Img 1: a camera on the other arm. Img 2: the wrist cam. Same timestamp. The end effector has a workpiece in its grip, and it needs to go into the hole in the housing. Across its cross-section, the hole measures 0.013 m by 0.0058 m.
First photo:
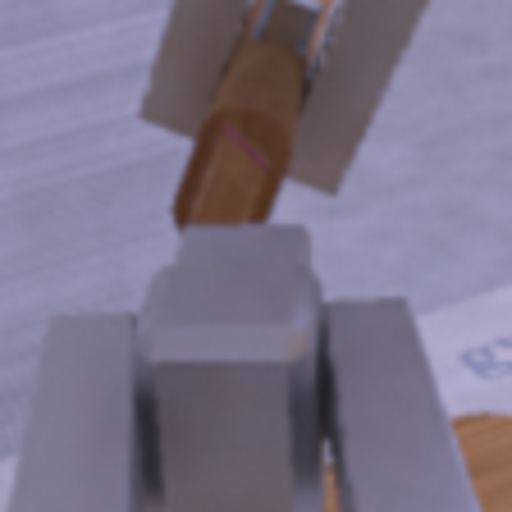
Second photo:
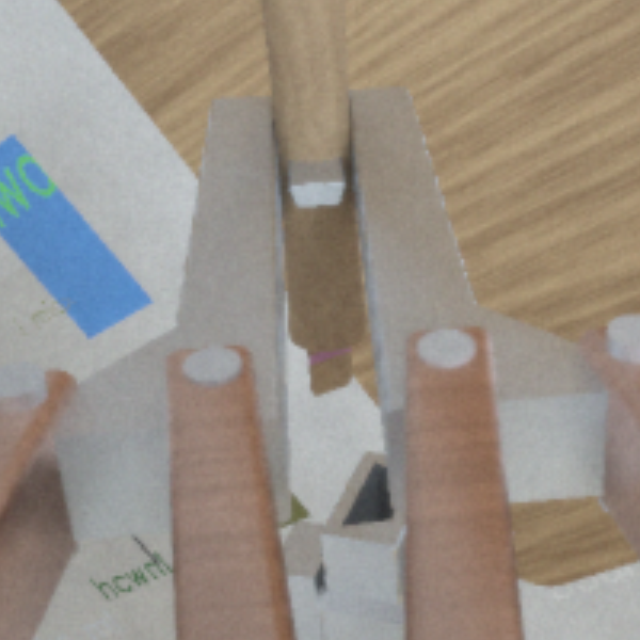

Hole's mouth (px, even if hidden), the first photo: (251, 321)
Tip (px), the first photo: (220, 217)
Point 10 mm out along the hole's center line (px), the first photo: (259, 271)
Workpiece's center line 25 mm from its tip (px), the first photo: (251, 120)
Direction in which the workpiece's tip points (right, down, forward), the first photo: [-0.07, 0.53, -0.84]
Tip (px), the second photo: (330, 371)
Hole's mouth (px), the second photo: (379, 496)
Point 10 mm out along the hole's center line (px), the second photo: (373, 434)
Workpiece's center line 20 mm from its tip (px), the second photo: (320, 229)
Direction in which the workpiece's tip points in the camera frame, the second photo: [0.03, 0.85, 0.53]
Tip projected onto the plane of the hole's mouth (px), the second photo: (345, 496)
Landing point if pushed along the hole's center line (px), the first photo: (199, 310)

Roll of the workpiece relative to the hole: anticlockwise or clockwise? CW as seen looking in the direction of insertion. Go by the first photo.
Anticlockwise

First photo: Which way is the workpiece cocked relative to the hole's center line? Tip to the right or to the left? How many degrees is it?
Left, 2°

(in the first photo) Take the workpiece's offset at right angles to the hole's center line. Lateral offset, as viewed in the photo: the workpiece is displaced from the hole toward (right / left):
Left

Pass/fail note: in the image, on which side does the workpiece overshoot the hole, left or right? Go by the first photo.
Left
